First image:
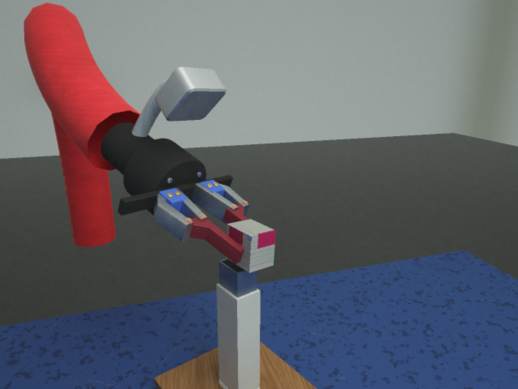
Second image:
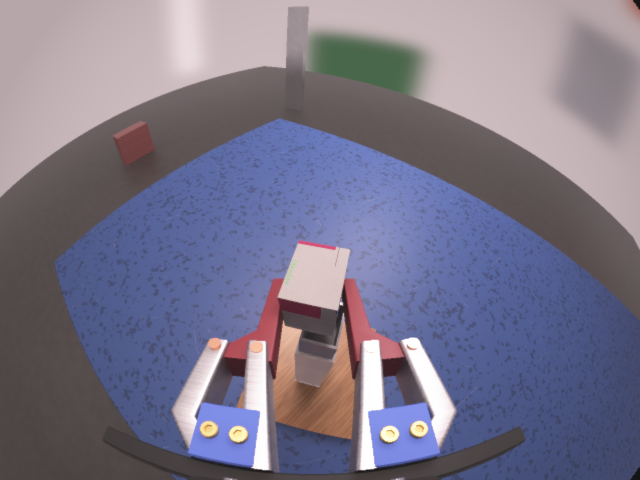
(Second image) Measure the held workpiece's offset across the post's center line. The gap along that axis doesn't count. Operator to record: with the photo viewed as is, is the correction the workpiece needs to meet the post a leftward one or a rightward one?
Rightward
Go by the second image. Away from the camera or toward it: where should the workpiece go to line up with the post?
Toward it
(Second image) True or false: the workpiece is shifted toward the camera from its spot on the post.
False
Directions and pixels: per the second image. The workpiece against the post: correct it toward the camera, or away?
toward the camera
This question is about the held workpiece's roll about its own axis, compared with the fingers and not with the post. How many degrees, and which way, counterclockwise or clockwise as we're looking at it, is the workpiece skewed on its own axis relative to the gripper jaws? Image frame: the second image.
14 degrees clockwise
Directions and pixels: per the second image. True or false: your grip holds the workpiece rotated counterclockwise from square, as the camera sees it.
False
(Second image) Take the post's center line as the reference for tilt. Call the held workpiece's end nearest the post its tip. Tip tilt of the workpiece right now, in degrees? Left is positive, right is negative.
-4°
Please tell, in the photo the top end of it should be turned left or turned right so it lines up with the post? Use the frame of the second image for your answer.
right
